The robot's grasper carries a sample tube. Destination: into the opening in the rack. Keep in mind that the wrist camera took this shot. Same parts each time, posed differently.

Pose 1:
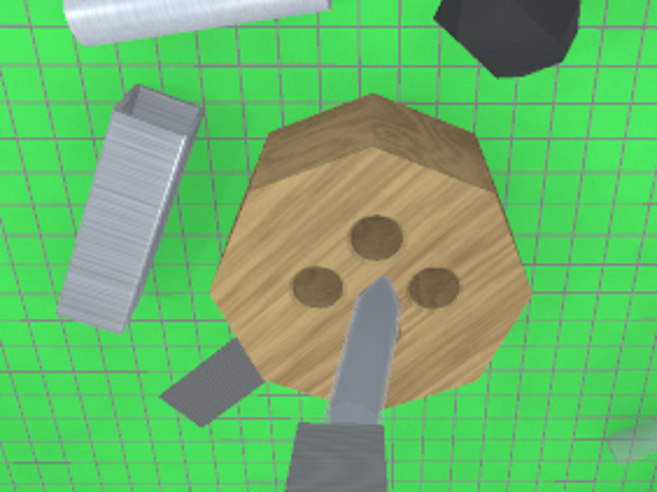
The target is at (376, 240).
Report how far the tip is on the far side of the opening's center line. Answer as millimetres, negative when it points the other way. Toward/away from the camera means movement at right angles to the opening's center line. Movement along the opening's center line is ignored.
0
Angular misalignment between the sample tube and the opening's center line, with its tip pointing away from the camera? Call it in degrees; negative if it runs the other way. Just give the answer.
-2
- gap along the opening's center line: 16 mm

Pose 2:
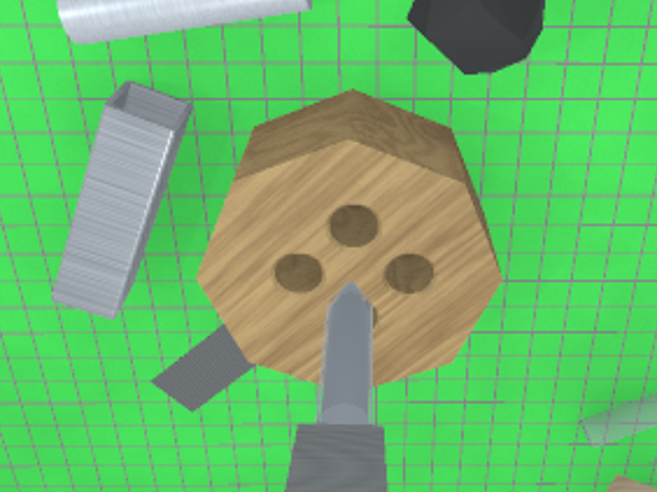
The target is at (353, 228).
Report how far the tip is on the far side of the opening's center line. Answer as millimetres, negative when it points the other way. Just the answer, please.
0
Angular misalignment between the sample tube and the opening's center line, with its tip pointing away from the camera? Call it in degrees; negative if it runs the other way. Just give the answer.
0
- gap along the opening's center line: 25 mm

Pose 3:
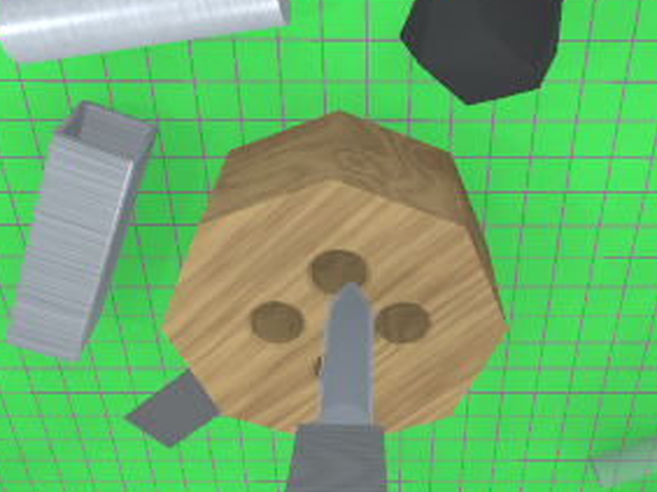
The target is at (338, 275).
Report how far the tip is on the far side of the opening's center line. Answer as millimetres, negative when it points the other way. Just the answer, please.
2
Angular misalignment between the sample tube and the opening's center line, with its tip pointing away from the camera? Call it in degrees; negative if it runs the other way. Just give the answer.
2
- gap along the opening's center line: 1 mm

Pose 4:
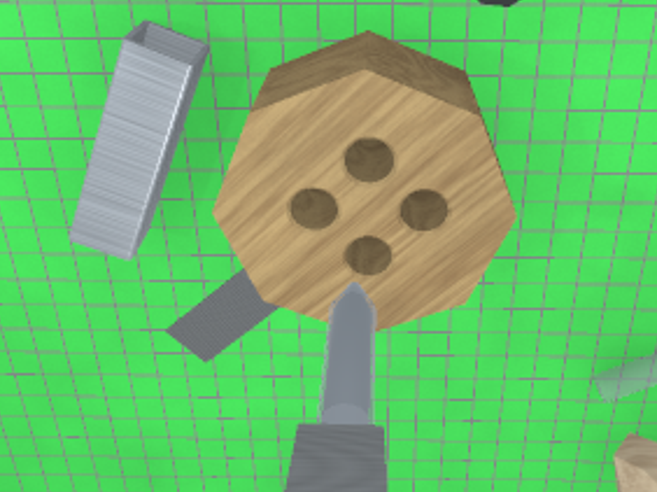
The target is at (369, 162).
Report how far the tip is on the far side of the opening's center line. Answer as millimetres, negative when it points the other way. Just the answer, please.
15
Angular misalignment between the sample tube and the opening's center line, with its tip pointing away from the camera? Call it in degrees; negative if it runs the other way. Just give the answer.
0
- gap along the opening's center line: 33 mm

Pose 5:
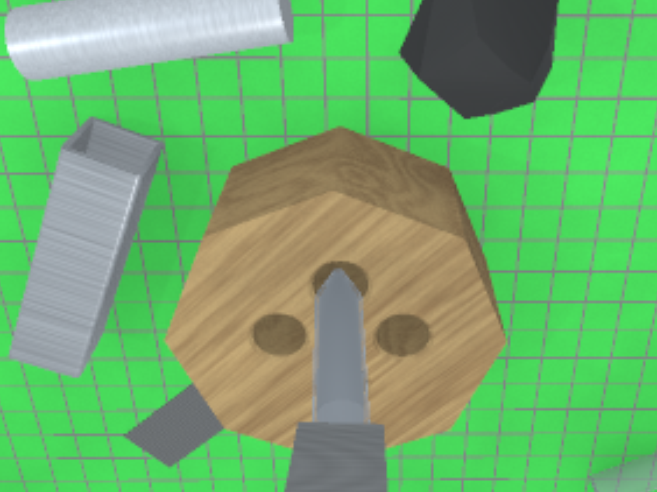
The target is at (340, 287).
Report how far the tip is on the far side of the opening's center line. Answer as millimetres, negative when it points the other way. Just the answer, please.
-6
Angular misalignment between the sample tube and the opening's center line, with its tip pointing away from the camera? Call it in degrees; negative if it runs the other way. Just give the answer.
-3
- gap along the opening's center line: 2 mm

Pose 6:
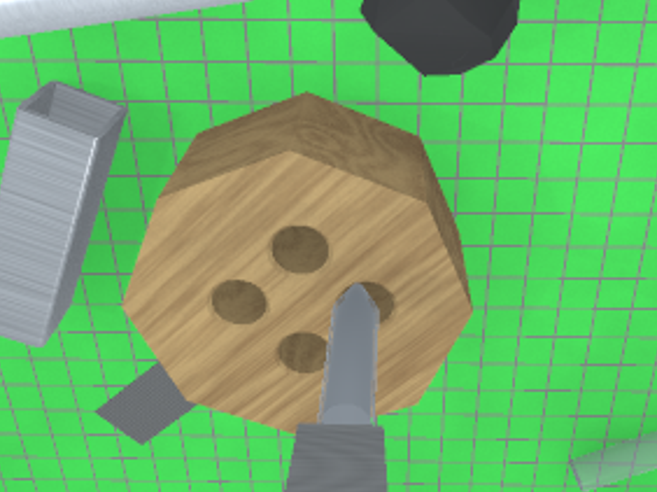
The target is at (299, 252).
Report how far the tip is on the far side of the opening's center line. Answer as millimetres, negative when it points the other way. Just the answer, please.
6
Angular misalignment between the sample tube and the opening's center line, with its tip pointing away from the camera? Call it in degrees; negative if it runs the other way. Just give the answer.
0
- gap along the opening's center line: 2 mm

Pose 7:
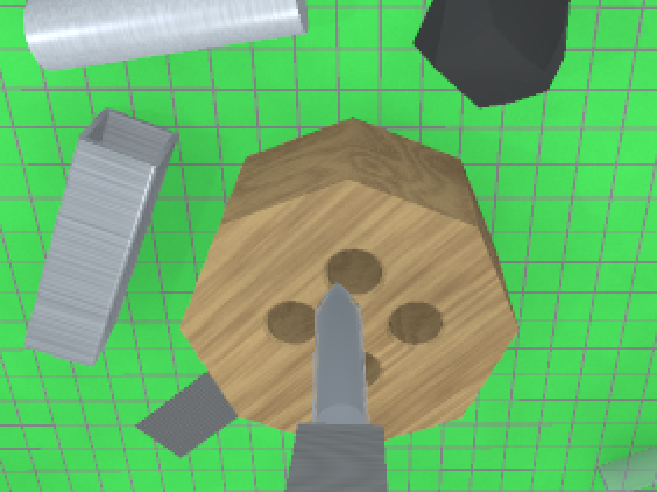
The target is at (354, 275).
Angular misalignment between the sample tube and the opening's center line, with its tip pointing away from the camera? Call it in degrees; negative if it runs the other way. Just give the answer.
1
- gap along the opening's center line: 5 mm

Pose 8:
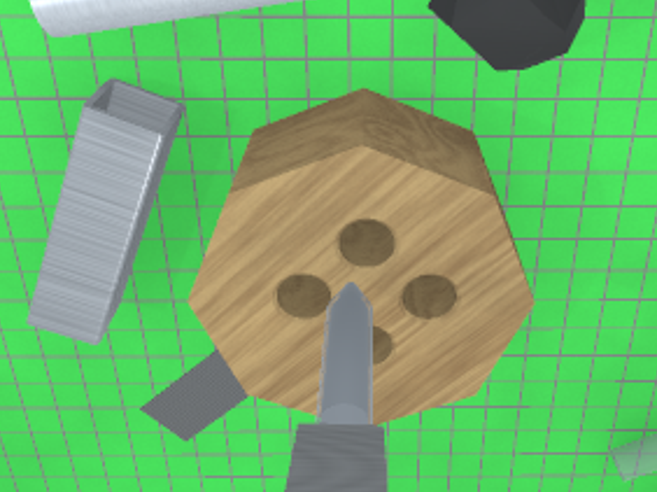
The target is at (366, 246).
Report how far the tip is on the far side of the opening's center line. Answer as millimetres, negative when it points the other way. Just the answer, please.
8
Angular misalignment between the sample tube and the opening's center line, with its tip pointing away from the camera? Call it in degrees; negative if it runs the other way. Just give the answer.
0
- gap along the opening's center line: 4 mm
